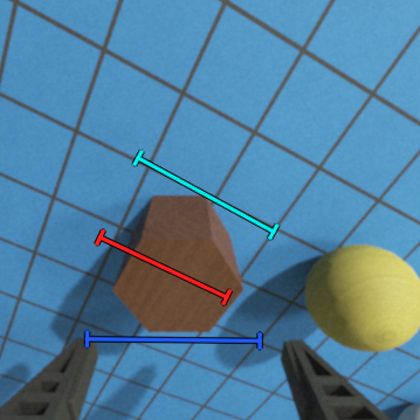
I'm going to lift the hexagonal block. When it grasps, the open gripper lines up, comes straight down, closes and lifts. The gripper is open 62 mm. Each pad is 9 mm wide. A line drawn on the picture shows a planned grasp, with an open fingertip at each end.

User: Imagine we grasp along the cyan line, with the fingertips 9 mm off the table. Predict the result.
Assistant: A finger catches its edge, and pushes it aside.
